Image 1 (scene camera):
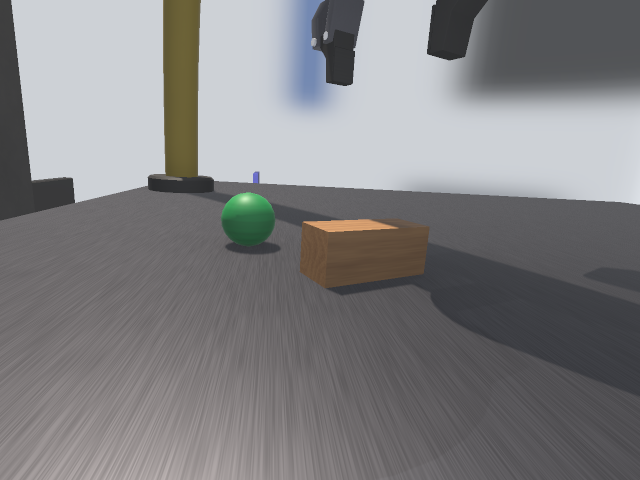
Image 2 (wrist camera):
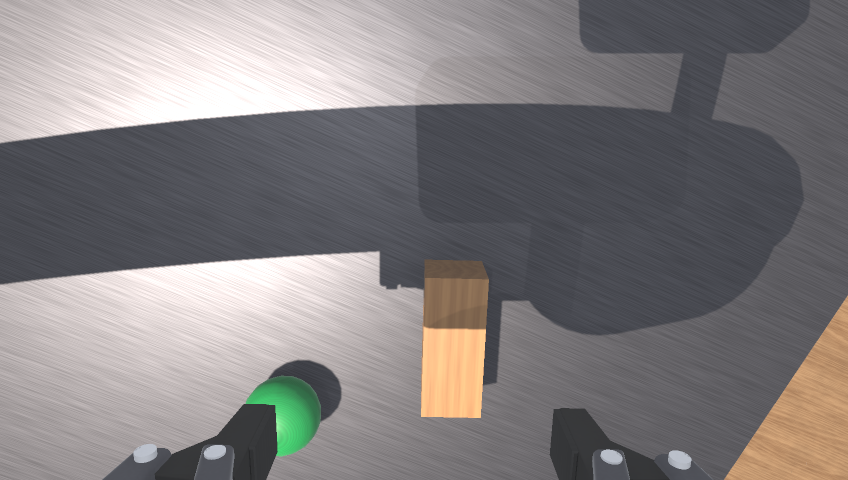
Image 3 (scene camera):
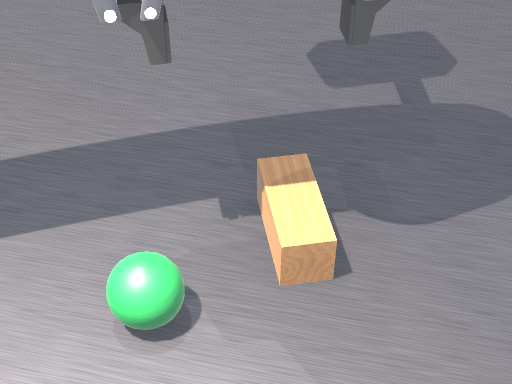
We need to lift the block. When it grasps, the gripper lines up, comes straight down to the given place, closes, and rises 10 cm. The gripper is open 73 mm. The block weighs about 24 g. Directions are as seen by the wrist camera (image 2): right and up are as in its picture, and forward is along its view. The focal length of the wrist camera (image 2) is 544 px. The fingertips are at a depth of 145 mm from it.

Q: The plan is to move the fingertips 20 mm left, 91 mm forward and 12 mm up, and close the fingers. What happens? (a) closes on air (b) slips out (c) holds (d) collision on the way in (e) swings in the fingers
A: d
